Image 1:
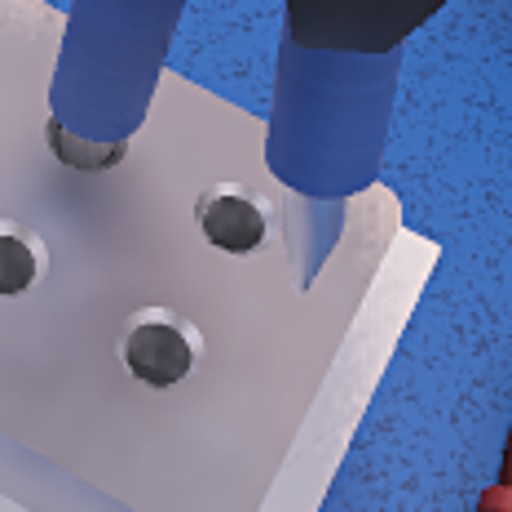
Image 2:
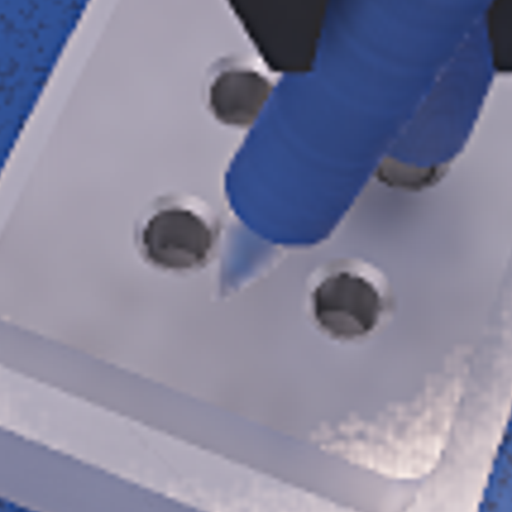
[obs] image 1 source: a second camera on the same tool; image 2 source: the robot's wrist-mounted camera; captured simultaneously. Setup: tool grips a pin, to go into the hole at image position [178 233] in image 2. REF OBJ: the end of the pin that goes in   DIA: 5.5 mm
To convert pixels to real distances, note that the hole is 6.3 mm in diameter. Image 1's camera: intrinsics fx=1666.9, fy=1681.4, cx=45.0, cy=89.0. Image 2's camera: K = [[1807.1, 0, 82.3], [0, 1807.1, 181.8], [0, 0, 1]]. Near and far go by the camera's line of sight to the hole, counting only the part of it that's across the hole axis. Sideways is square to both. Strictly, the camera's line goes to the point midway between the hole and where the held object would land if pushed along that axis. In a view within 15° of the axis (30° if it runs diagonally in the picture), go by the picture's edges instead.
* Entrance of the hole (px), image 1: (160, 348)
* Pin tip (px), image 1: (300, 293)
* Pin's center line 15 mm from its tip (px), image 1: (321, 164)
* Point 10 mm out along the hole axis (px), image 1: (184, 295)
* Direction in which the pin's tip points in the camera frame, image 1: [-0.03, 0.79, 0.62]
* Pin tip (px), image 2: (217, 298)
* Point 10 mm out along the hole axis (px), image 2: (184, 183)
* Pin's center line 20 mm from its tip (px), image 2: (303, 163)
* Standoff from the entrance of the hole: 9.2 mm
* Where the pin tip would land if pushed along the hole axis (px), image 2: (209, 339)
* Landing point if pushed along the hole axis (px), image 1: (273, 341)
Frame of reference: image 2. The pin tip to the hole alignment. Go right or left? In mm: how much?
4.3 mm left
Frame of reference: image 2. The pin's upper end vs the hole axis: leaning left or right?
Right
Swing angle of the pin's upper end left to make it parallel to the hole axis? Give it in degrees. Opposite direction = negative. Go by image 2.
13.8
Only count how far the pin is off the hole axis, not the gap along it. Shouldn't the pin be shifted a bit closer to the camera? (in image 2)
No
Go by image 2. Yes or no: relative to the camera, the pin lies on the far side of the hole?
No
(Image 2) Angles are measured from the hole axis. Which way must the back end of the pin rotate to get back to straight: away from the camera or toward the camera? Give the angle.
Toward the camera, 11.1°
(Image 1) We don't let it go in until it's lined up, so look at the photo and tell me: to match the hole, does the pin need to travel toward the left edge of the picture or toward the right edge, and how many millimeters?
Toward the left edge, 8.9 mm
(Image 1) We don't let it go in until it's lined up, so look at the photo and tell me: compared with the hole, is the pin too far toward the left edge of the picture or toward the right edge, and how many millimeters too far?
Toward the right edge, 8.9 mm
